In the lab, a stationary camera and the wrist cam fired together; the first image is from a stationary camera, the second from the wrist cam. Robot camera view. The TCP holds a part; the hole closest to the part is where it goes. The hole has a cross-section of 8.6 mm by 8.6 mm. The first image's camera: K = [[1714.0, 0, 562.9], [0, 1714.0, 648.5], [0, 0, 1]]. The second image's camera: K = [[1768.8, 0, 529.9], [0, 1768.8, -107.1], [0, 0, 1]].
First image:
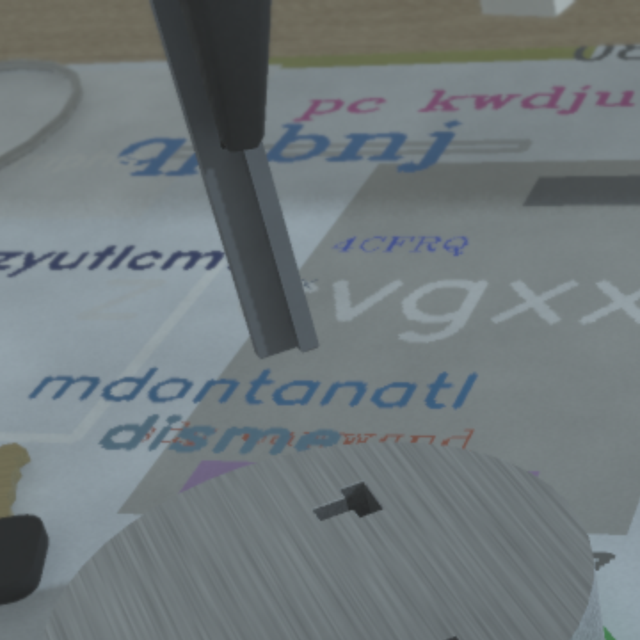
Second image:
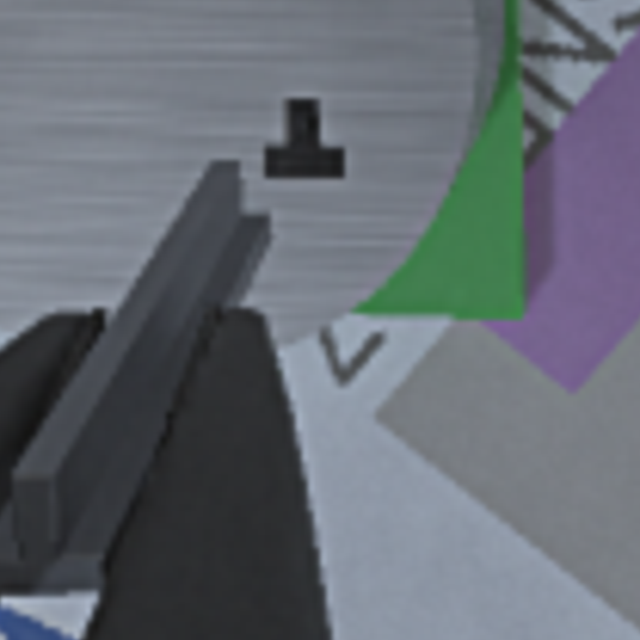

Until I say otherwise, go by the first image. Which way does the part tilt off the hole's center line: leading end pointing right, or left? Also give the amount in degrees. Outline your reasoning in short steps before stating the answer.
Leading end at (285, 348)
20 mm back along its center line: (242, 202)
If it were straight, that would be at (248, 207)
The difference has a component of 4.9 px left
At about 8.05 px/mm, that's 4.9 / 8.05 = 0.6 mm
Its tail end leans asin(0.6 / 20) = 2° that way, so its leading end points right
=> right, 2 deg
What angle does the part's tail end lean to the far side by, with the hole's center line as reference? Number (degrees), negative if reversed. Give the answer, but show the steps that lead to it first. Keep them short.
Leading end at (285, 348)
20 mm back along its center line: (242, 202)
If it were straight, that would be at (248, 207)
The difference has a component of 7.2 px to the far side
At about 3.2 px/mm, that's 7.2 / 3.2 = 2.2 mm
Its tail end leans asin(2.2 / 20) = 6° that way, so its leading end points to the near side
=> 6
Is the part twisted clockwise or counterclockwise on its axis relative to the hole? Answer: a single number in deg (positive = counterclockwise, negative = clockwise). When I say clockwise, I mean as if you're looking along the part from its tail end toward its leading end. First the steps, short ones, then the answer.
Across its leading end, its midline runs from (258, 357) to (311, 339)
Matched to the hole, that would run from (258, 357) to (311, 339)
So it's rolled about 0°
=> 0
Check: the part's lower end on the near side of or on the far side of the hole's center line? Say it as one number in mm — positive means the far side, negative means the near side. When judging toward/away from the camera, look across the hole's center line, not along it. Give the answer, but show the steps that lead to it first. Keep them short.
The first image: leading end at (285, 348), hole at (344, 504)
The second image: leading end at (229, 198), hole at (302, 139)
Let g be the gap along the axis, d the offset away from the first image's camera, and s the offset to the right in the first image
s ≈ -2.7 mm
In the first image it looks 21.7 mm out along the axis: 0.84 g + 0.54 d = 21.7
In the second image it looks -1.6 mm across the axis (right is positive): 0.87 d + 0.5 s = -1.6
Solving: g = 26.0 mm, d = -0.3 mm
=> -0.3
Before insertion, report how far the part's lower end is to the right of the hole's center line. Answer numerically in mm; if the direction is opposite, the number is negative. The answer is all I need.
-2.7
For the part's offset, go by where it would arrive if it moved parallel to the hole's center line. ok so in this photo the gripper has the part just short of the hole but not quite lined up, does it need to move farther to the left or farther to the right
farther to the right
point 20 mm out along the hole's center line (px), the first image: (314, 381)
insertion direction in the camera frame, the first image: [0.12, 0.77, 0.63]
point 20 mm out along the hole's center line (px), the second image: (247, 204)
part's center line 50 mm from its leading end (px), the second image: (79, 461)
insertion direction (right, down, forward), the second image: [0.13, -0.17, 0.98]
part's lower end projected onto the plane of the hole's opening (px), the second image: (303, 115)
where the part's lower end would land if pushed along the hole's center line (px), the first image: (326, 509)
